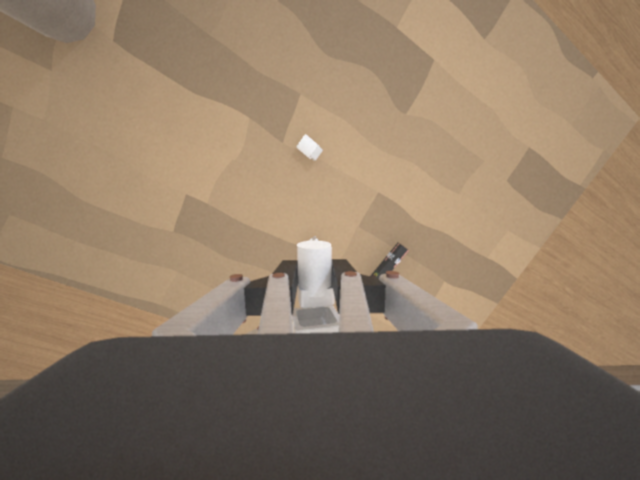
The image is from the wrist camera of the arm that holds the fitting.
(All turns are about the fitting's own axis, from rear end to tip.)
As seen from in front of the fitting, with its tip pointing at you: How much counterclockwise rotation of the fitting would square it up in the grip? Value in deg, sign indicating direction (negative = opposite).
+8
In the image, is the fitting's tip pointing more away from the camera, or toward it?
away
